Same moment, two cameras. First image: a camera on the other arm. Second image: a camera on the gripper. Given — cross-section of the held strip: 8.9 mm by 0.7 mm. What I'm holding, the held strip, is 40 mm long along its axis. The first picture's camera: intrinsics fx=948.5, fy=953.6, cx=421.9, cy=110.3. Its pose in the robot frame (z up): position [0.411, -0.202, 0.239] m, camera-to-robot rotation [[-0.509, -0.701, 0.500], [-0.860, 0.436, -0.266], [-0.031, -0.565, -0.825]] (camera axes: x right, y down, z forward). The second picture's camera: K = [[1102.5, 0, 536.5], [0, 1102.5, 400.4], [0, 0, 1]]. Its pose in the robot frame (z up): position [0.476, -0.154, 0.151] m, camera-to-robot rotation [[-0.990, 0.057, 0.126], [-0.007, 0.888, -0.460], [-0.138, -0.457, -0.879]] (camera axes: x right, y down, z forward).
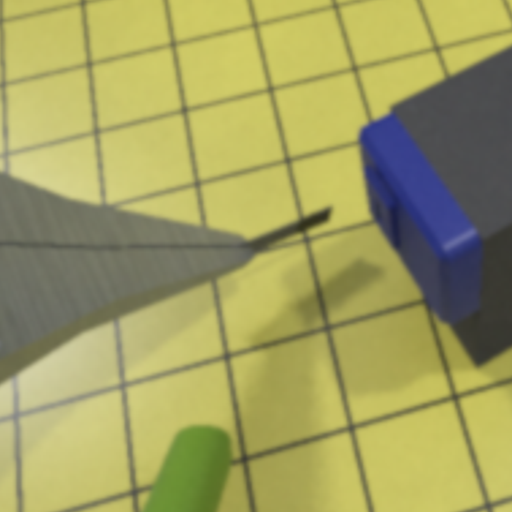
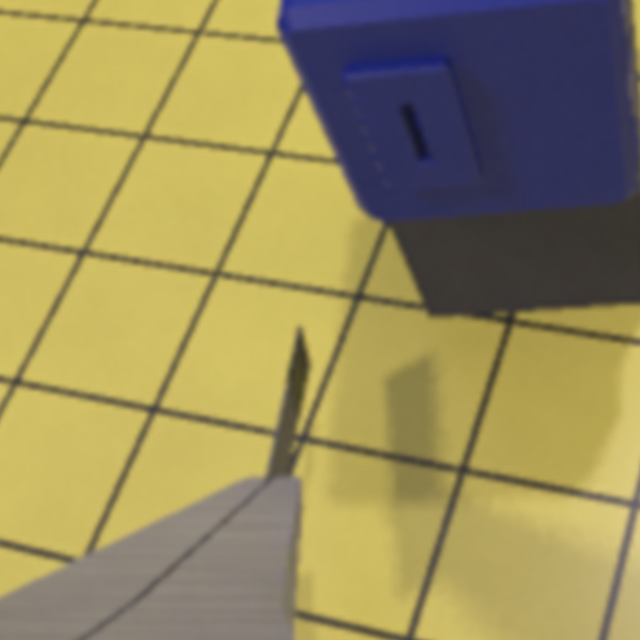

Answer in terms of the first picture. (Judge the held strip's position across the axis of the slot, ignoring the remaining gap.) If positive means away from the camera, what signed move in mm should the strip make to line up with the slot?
-47 mm

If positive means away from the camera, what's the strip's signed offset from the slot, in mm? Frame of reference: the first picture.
+47 mm

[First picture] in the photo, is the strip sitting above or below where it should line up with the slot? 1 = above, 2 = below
1

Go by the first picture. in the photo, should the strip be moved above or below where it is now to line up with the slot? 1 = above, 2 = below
2

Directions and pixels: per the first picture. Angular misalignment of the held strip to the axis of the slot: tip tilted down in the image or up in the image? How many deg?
5° down

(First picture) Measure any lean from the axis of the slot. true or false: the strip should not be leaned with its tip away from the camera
true
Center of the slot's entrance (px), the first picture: (377, 211)
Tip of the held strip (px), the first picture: (330, 213)
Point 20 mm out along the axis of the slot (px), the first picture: (295, 254)
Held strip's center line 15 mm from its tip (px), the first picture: (279, 234)
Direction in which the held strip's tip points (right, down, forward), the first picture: [0.86, -0.33, 0.40]
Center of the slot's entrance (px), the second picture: (415, 135)
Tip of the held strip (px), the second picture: (304, 346)
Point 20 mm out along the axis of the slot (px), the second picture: (405, 281)
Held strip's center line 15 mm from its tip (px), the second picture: (286, 428)
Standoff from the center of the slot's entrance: 3 mm
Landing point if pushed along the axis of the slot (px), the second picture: (306, 329)
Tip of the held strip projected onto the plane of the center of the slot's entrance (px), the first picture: (340, 208)
